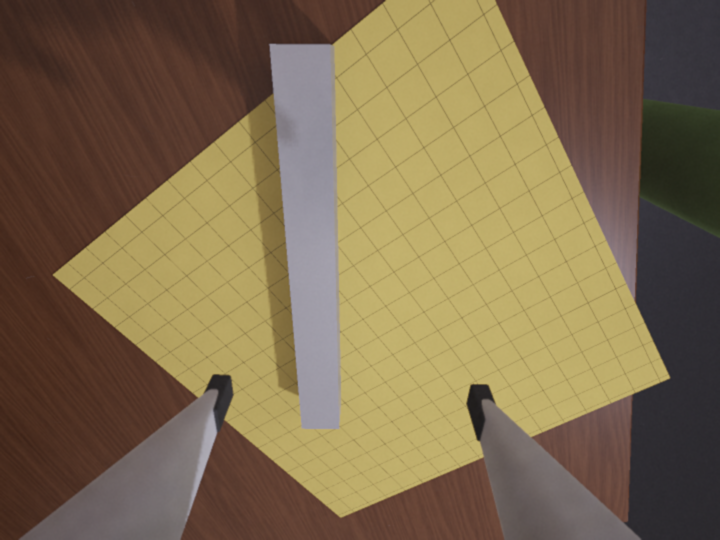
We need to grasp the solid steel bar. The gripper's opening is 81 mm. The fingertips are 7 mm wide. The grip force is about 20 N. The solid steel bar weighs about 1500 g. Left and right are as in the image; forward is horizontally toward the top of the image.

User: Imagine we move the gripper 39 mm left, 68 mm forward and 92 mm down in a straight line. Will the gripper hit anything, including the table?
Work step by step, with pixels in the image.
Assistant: Path of the gripper's tip: (350, 389) to (272, 137)
Height above the table: 135 mm to 43 mm
Nothing is in the way.
Answer: No.
